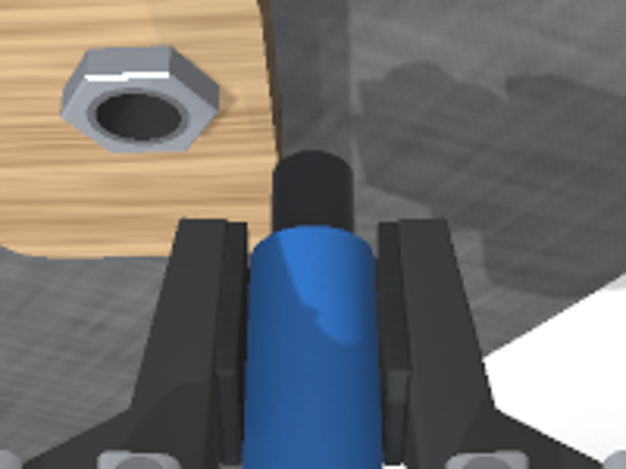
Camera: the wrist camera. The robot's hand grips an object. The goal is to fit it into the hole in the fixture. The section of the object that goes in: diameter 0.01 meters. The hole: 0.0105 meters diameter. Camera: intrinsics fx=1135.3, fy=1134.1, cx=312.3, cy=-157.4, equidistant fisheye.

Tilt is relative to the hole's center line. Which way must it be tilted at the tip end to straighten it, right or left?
left
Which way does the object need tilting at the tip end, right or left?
Left
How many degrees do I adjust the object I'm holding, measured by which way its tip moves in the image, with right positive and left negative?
-2.7°
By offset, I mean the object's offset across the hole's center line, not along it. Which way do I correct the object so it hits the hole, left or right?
left
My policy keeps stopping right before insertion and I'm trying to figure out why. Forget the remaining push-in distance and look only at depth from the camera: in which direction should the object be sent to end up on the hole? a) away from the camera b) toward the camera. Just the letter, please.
b
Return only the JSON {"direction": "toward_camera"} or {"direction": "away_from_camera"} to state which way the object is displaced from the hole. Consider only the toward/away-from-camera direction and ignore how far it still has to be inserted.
{"direction": "away_from_camera"}
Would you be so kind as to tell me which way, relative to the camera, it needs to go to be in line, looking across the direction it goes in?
Toward the camera
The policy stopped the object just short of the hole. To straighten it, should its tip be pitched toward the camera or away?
Its tip should be pitched toward the camera.
